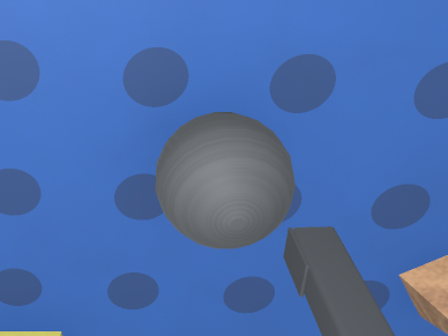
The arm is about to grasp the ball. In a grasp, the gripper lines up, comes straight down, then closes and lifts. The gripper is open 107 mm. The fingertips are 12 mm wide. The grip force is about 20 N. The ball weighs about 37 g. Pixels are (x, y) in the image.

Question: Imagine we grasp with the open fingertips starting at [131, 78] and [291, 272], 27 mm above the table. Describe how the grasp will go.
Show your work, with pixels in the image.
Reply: Way in: clear.
The fingers overlap it by 22 mm from their tips.
Width at the pads: 47 mm
Once gripped, the pads press on it about 10° from head-on.
Weight: about 37 g
Center of mass: [223, 179], 2 mm horizontally from the middle of where it's gripped
The pads can hold that.
Answer: It's held firmly, and lifts cleanly.
